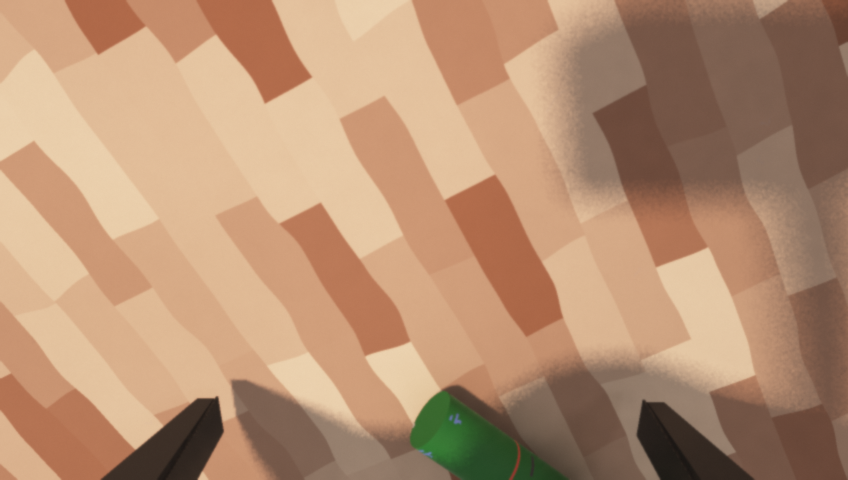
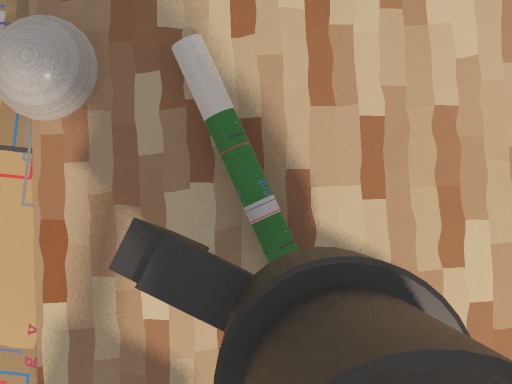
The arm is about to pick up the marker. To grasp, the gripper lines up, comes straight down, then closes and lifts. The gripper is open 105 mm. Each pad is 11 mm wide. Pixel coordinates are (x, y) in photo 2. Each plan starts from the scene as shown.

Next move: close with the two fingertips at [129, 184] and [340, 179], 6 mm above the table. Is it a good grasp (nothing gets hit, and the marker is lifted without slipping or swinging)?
Yes

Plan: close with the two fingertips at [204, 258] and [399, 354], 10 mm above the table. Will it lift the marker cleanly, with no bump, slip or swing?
No

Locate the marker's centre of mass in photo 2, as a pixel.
[244, 169]

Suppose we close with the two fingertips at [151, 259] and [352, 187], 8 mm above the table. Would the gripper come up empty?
No.

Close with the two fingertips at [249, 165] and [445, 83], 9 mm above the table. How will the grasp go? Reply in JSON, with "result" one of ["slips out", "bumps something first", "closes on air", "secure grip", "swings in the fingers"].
{"result": "bumps something first"}
